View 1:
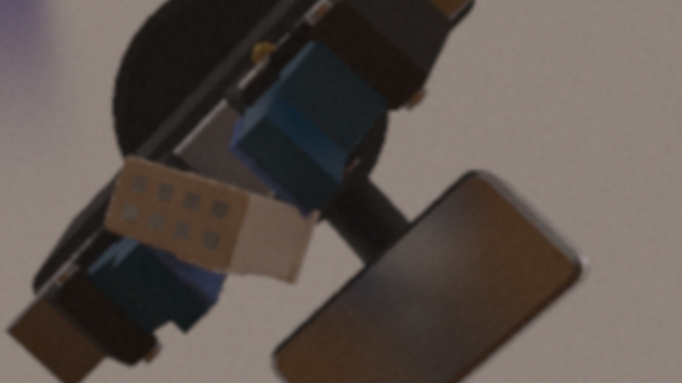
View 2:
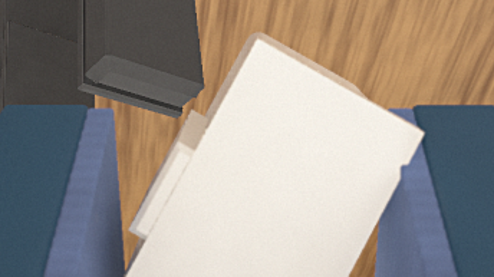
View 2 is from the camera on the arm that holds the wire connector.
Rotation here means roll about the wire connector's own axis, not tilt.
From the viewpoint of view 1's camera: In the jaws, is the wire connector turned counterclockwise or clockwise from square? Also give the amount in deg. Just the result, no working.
Counterclockwise, 29.3°
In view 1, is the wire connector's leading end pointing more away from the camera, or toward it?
Toward
